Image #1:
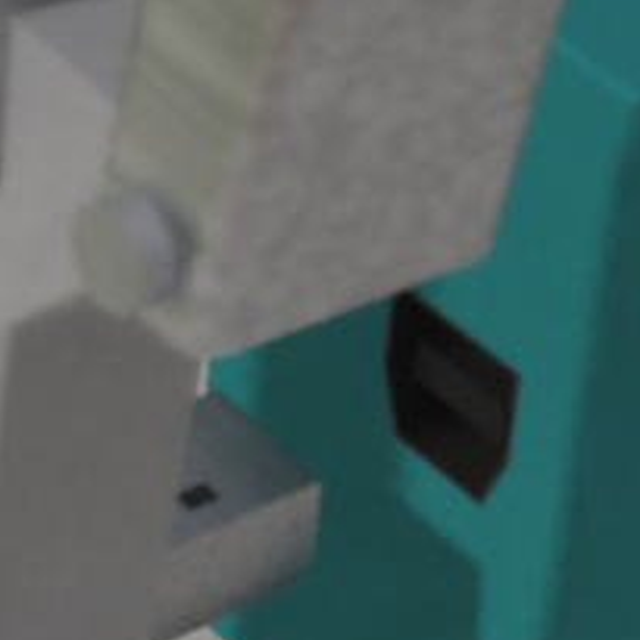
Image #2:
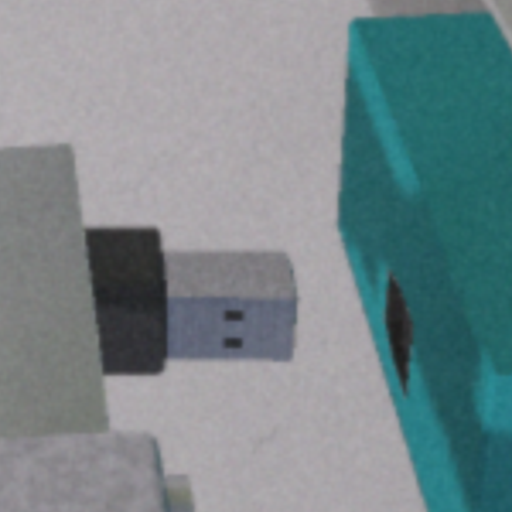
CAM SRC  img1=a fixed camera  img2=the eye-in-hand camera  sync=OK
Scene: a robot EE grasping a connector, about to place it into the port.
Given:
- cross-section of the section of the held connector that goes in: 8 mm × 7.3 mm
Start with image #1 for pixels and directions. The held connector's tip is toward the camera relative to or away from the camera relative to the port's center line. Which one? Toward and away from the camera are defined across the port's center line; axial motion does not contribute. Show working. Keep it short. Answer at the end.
Image #1: leading end at (267, 492), port at (447, 398)
Image #2: leading end at (290, 300), port at (398, 328)
Let g be the gap along the axis, d the offset away from image #1's camera, and s the offset downward in image #1
s ≈ 0.8 mm
In image #1 it looks 9.4 mm out along the axis: 0.83 g + 0.56 d = 9.4
In image #2 it looks -2.9 mm across the axis (down is positive): -1.0 d + 0.01 s = -2.9
Solving: g = 9.4 mm, d = 2.9 mm
Answer: Away

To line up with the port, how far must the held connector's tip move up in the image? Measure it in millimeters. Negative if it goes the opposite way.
+0.8

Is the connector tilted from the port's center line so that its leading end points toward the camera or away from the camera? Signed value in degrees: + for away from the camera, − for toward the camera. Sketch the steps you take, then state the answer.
If it were straight, the connector would be seen about 58° from end-on
It's seen about 61° from end-on
Its rear end leans 61 - 58 = 3° away from the camera, so its leading end points toward the camera
Answer: -3

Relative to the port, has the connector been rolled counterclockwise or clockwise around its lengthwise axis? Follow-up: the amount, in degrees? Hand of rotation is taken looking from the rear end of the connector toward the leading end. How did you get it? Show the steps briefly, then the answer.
Across its leading end, its midline runs from (216, 446) to (319, 538)
Matched to the port, that would run from (216, 447) to (319, 537)
So it's rolled about 1° clockwise
Answer: Clockwise, 1°
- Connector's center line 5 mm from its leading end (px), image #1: (182, 530)
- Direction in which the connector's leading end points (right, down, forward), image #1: [0.81, -0.38, 0.43]
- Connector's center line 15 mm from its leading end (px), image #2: (130, 299)
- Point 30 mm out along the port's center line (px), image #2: (74, 341)
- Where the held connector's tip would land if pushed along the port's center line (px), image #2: (392, 296)
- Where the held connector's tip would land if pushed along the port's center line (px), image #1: (422, 426)
